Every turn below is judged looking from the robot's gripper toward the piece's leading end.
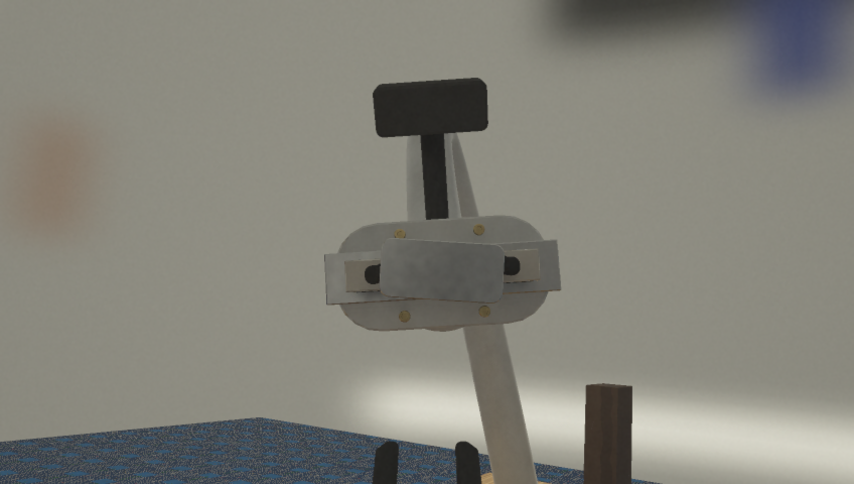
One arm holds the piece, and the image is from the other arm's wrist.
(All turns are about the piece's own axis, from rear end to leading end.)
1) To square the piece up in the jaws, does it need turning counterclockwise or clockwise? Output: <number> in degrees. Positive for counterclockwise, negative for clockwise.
-7
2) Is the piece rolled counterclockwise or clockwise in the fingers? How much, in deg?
7° counterclockwise
